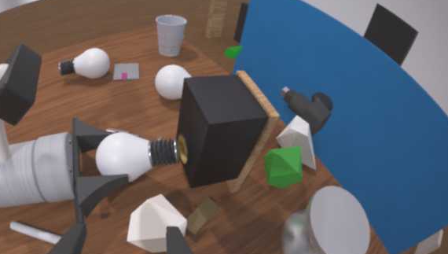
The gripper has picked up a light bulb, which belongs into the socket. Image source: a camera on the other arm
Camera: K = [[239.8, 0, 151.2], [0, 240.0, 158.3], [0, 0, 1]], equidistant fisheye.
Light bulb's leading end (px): x=177, y=150
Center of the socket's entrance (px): x=182, y=149
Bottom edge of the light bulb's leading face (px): x=179, y=163
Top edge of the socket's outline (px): x=180, y=134
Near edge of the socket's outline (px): x=186, y=148
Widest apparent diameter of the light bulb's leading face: 25 px
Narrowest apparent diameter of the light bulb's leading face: 2 px
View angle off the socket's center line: 74.2°
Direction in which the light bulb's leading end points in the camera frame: [0.97, -0.12, -0.20]
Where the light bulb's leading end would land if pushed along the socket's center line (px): x=182, y=150
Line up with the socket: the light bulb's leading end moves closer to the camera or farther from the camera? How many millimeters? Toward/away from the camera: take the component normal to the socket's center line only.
Unclear from this view: somewhere between 5.0 mm closer and 10.0 mm farther. A closer look or another angle would help.
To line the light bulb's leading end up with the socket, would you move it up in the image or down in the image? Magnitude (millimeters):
1.0 mm up
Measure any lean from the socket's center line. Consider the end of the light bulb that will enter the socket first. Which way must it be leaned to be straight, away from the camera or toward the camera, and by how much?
Away from the camera, 19.8°
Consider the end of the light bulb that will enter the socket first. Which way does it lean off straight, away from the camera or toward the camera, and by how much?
Toward the camera, 19.8°
